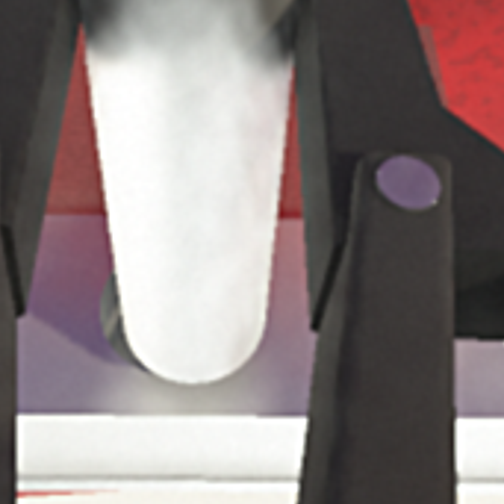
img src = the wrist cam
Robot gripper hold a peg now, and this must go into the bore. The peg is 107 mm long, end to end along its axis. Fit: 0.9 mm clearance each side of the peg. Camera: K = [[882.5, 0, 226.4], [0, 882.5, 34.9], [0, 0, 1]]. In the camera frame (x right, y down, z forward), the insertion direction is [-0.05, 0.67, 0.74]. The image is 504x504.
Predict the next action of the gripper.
Shift the peg 0.41 cm left and 0.61 cm away from the camera. Then slide it straight in.
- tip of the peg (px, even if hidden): (194, 318)
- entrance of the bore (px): (170, 304)
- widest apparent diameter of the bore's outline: 141 px
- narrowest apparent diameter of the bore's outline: 132 px
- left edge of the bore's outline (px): (100, 304)
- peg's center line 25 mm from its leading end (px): (193, 238)
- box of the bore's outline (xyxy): [99, 242, 240, 374]
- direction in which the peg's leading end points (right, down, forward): [-0.02, 0.69, 0.72]
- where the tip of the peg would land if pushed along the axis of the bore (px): (193, 338)
